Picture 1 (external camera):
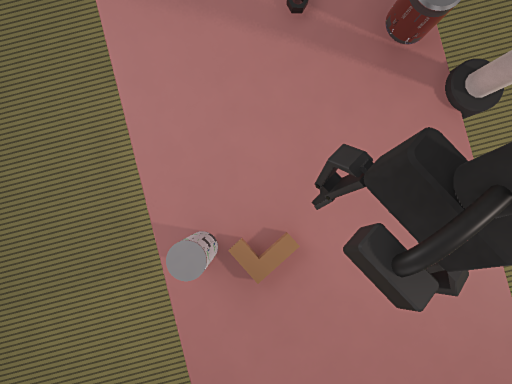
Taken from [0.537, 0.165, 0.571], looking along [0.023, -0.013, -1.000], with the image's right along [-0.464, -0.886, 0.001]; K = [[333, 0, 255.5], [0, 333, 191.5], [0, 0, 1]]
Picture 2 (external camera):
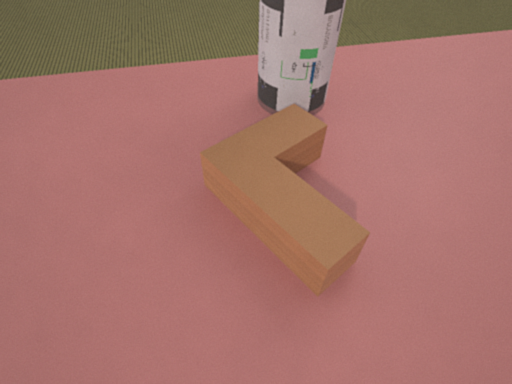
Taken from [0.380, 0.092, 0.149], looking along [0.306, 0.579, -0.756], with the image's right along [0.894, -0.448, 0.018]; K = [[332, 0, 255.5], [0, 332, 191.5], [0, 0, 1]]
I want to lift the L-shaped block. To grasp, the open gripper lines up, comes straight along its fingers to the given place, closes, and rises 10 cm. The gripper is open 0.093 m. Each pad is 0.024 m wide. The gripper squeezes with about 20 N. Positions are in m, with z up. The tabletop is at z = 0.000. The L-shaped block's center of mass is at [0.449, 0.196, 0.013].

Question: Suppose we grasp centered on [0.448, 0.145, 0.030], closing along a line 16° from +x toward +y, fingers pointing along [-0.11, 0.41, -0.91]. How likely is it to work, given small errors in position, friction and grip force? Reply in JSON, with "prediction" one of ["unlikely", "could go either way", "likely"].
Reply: {"prediction": "could go either way"}
